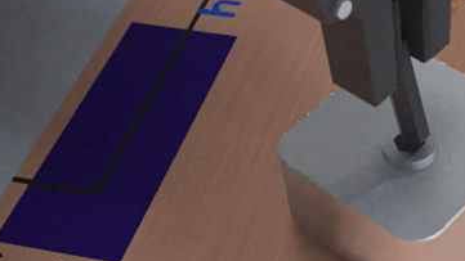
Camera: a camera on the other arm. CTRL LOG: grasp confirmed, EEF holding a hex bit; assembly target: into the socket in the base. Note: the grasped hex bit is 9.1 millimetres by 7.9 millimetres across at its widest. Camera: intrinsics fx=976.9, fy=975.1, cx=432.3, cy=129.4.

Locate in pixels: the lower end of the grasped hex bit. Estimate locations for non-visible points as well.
(415, 136)
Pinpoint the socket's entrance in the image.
(409, 141)
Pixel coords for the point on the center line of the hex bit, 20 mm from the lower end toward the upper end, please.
(402, 87)
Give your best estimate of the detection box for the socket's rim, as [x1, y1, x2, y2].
[393, 130, 424, 152]
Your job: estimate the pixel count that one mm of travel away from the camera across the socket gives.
2.5
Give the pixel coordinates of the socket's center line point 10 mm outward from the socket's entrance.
(407, 118)
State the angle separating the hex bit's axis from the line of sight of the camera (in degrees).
46 degrees
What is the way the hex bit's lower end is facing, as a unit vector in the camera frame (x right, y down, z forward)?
[0.17, 0.70, 0.70]
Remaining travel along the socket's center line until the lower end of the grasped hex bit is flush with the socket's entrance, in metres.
0.002 m
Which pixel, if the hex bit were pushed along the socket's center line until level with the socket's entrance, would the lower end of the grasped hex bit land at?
(415, 140)
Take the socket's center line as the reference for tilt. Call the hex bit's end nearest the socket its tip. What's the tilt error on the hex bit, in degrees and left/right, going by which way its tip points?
9° right
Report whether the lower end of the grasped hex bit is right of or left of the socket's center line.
right
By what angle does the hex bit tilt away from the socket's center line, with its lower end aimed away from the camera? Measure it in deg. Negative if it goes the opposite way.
-3
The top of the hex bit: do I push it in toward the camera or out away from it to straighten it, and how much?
In toward the camera, 3 degrees
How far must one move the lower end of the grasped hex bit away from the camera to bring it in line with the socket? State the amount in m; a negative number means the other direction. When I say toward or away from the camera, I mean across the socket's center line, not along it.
0.000
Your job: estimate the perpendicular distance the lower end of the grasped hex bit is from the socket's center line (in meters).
0.002 m
